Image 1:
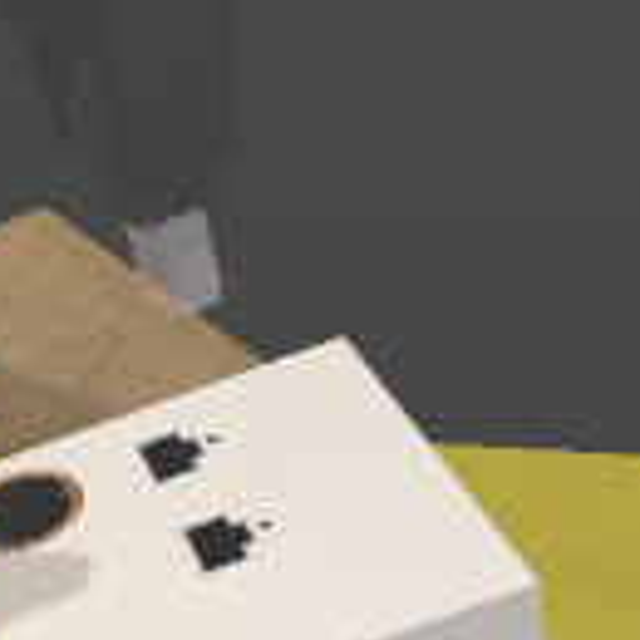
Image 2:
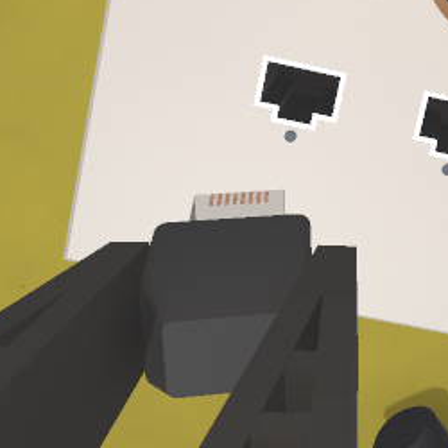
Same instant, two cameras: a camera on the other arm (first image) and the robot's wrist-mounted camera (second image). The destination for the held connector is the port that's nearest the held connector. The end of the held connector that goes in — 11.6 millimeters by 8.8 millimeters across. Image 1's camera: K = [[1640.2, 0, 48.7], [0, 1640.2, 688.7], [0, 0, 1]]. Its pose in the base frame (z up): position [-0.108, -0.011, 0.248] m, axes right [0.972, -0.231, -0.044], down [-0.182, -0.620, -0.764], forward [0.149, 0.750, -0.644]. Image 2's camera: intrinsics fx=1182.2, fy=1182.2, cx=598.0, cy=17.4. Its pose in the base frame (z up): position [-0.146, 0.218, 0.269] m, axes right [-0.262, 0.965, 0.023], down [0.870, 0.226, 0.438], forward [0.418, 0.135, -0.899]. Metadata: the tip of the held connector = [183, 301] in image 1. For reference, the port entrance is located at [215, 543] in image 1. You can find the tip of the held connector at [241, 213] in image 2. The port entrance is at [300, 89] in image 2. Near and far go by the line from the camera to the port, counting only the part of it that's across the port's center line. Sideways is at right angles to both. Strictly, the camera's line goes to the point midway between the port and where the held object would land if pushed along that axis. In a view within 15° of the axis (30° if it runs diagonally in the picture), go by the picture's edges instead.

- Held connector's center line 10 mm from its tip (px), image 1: [166, 237]
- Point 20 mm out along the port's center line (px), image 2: [279, 128]
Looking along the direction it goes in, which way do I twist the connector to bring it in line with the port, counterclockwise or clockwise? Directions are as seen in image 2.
Twist it 13° clockwise.
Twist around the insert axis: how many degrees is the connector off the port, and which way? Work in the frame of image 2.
13°, counterclockwise
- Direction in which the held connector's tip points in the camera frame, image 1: [0.28, 0.80, 0.53]
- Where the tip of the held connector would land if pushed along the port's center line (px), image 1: [236, 535]
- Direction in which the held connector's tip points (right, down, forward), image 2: [-0.24, -0.28, 0.93]
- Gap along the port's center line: 45 mm
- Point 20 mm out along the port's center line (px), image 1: [191, 445]
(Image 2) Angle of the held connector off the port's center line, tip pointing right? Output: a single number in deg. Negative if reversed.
-9
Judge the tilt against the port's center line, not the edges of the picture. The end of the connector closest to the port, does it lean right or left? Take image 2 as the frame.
It leans left.
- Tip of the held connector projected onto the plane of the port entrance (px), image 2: [296, 109]
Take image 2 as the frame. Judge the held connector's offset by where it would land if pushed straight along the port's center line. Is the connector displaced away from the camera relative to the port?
Yes
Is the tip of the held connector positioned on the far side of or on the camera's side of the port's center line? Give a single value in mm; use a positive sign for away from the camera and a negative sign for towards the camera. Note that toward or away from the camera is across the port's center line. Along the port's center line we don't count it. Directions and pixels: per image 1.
1
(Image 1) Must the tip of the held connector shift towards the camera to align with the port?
Yes
